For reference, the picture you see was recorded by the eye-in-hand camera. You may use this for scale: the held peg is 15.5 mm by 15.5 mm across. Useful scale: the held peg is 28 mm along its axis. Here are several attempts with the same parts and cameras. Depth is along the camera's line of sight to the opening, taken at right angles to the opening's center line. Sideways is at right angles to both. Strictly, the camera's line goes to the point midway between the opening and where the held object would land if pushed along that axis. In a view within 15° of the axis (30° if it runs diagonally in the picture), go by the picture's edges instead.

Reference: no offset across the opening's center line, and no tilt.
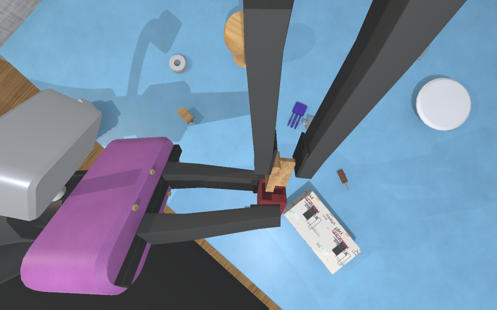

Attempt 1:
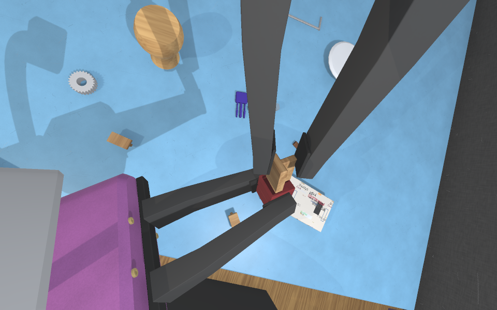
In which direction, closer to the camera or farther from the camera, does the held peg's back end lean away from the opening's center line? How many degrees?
closer, 8 deg
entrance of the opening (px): (276, 181)
